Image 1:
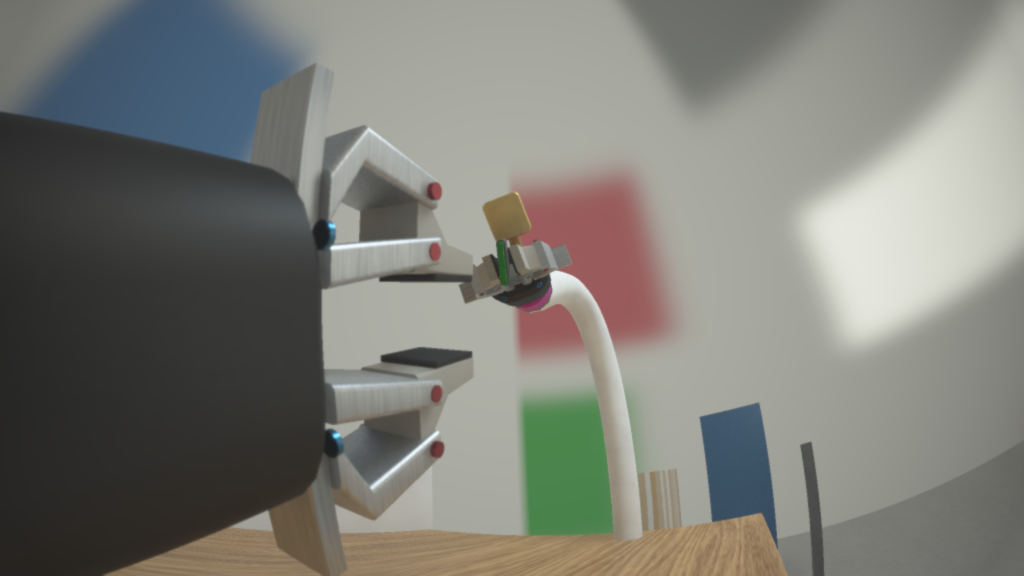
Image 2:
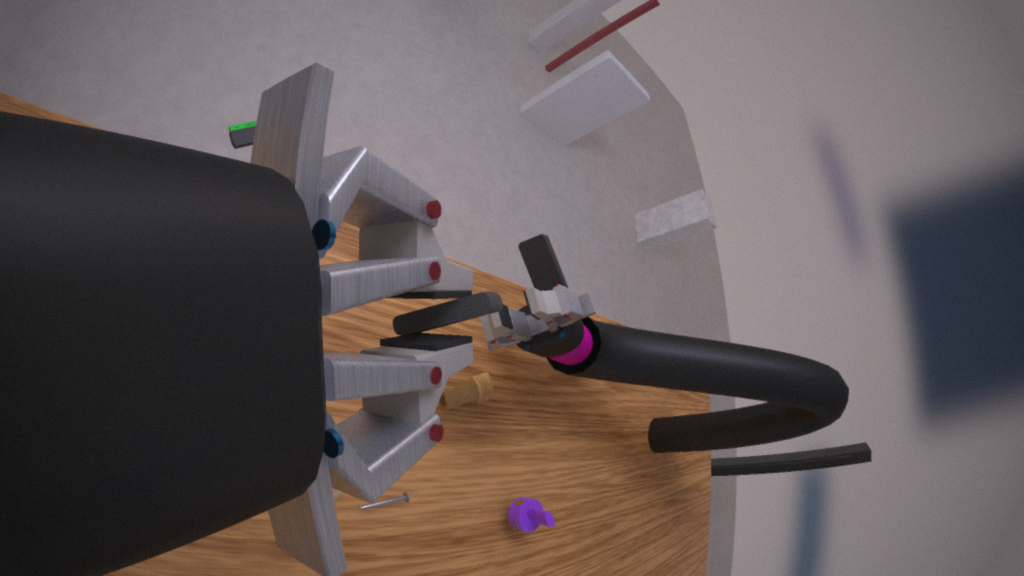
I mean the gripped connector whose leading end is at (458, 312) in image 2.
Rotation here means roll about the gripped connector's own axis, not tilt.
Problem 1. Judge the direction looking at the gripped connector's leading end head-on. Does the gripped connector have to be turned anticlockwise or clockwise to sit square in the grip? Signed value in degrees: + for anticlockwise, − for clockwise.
+15
